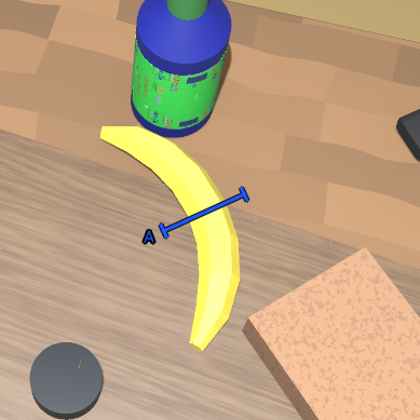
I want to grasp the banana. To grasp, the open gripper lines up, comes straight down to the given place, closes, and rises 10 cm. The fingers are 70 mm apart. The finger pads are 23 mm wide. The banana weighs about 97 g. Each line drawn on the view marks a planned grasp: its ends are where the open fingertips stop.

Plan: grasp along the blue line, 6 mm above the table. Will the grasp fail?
No
